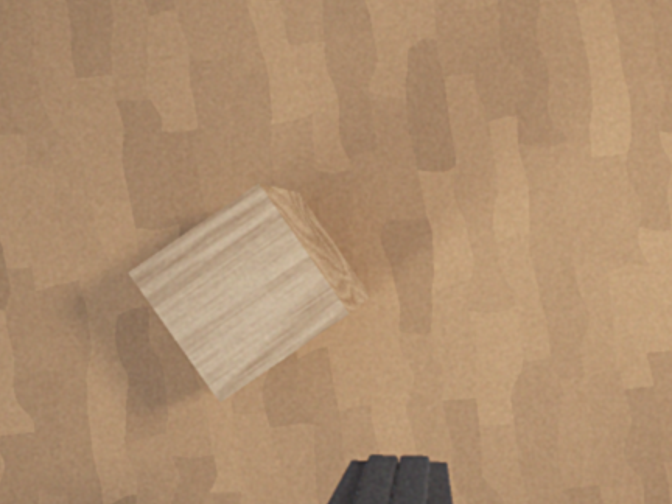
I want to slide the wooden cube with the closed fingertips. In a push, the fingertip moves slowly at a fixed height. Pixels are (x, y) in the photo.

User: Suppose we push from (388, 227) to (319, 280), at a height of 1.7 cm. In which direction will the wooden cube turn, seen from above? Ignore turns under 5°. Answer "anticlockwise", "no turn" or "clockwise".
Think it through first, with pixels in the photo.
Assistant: In the photo, it goes mostly left.
The center of mass is at (264, 285). Projected to the push's height, it's at (271, 283).
The push's line passes below the center of mass.
Pushing left, below the center of mass, turns it clockwise.
Answer: clockwise
